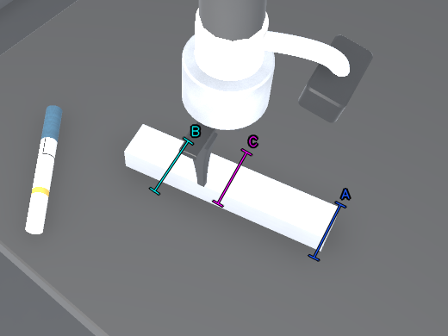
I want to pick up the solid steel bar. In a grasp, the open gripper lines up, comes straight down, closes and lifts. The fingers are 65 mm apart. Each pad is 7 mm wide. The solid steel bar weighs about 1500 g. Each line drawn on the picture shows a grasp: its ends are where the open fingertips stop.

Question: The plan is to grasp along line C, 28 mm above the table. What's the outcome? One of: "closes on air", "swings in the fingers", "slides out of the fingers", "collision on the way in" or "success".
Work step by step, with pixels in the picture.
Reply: Open fingertips: [217, 203] and [246, 152]
Way in: clear.
Between the pads: nothing. They close 3 mm short of it.
Answer: closes on air
